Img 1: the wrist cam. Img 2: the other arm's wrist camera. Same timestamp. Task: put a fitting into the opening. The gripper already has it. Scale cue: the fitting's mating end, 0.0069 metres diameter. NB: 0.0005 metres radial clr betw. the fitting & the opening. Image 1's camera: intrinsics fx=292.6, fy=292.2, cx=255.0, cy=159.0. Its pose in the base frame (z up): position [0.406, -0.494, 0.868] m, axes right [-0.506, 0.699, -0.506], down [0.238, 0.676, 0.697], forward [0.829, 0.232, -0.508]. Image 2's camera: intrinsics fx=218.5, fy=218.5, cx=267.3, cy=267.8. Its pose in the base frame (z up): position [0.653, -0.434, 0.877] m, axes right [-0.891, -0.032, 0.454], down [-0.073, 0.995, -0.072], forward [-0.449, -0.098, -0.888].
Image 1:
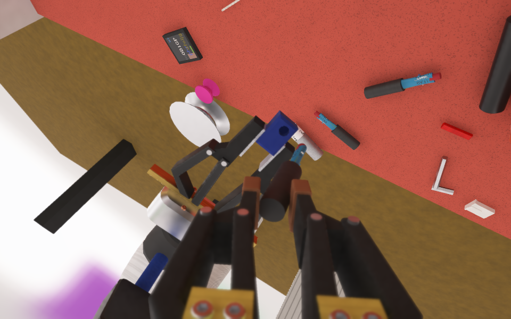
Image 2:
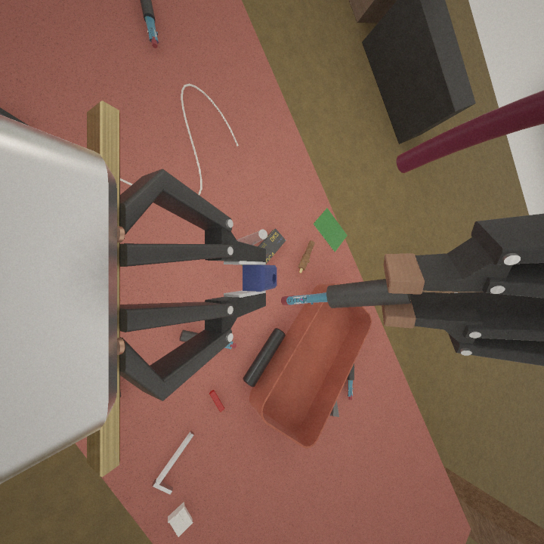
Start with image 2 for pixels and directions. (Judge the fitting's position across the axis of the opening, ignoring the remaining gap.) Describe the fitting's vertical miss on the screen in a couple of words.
Too far down
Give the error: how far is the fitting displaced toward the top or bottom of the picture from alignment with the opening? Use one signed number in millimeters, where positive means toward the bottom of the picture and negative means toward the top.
+16.7 mm
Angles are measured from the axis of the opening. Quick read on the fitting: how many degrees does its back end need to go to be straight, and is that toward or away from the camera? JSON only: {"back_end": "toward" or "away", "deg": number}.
{"back_end": "away", "deg": 17}
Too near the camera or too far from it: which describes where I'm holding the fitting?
Too far from it.
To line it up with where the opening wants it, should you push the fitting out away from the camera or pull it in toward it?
Pull in
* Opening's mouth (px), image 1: (284,131)
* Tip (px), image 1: (302,147)
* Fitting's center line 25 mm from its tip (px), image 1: (294,162)
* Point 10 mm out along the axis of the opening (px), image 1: (284,134)
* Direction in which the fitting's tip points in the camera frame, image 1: [0.33, -0.44, 0.84]
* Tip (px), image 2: (283,301)
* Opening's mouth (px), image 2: (274,278)
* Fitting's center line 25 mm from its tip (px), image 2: (313,298)
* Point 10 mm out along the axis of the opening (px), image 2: (286,278)
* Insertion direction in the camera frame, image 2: [-0.93, 0.00, 0.36]
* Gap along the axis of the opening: 7.2 mm
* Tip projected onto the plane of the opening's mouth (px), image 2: (274,300)
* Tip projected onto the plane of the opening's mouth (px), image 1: (301,144)
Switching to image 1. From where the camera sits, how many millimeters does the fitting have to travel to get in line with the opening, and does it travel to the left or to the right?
9.8 mm, to the left
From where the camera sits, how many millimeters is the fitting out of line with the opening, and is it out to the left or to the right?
9.8 mm, to the right
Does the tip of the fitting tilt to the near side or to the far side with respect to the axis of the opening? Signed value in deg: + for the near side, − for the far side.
+1
